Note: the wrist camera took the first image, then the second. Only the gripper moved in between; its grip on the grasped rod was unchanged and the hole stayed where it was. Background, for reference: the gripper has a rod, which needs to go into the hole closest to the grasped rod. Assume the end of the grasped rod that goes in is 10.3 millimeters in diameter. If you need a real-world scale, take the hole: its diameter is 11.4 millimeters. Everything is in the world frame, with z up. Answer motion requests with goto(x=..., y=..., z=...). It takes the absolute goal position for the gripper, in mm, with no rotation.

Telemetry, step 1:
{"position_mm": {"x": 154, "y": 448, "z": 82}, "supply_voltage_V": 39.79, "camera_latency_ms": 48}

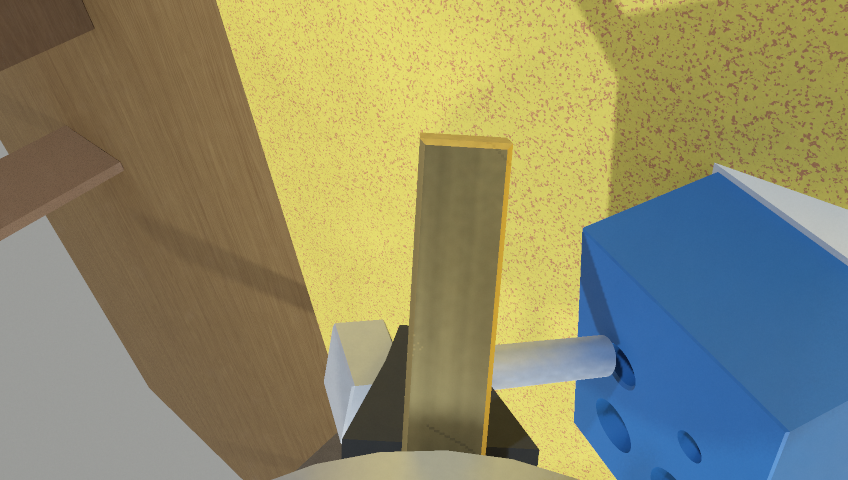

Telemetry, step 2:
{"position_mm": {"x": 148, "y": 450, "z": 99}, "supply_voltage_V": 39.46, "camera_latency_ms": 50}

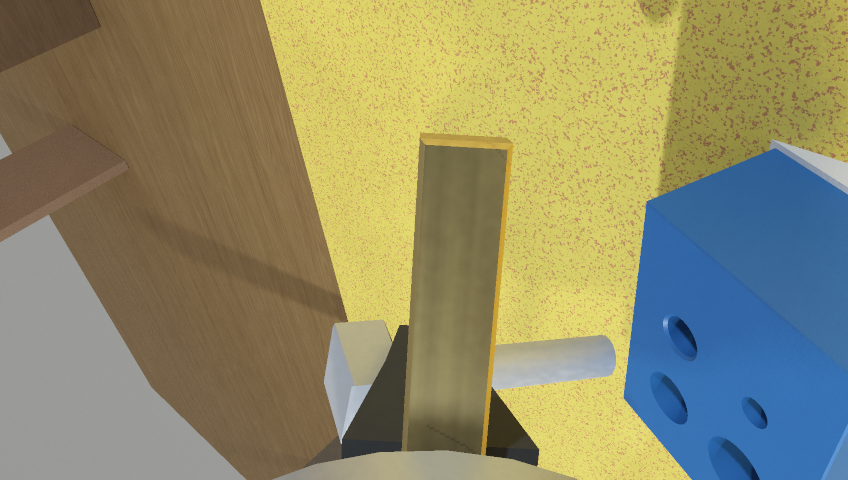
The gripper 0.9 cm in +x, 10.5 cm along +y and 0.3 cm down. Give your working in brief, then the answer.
Now at {"x": 148, "y": 450, "z": 99}
Move by {"x": 9, "y": 105, "z": -3}
x: 148 + 9 = 157
y: 450 + 105 = 555
z: 99 - 3 = 96
Answer: goto(x=157, y=555, z=96)
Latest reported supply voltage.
39.46 V
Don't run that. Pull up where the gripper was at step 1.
{"x": 154, "y": 448, "z": 82}
